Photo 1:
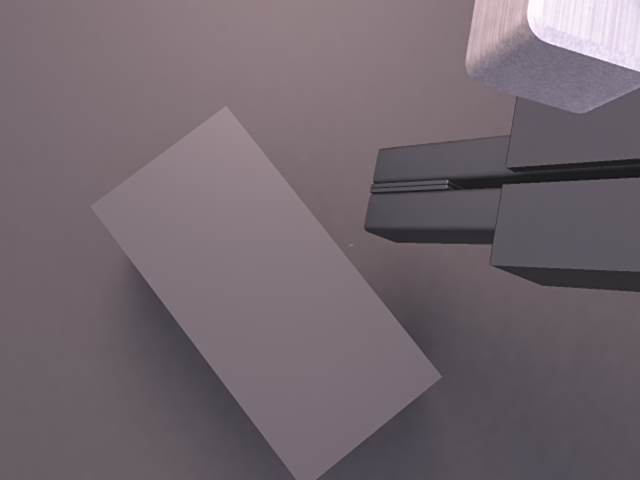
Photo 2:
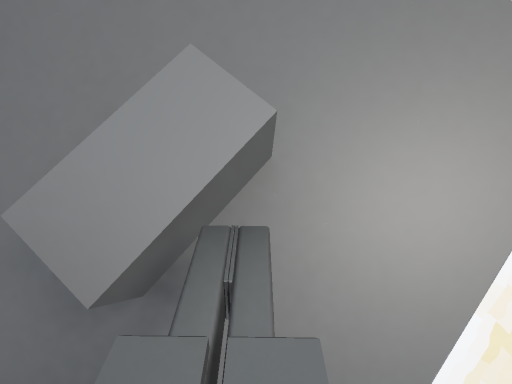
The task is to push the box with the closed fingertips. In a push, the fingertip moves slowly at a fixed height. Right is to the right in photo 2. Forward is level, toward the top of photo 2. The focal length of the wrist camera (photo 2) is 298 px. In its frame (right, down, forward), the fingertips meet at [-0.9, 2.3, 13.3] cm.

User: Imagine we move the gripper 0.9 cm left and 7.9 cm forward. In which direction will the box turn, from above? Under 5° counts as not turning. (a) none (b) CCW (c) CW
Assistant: b

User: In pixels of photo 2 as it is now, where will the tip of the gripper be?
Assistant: [220, 87]

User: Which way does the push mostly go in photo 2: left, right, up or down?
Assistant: up

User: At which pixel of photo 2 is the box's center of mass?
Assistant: [164, 180]
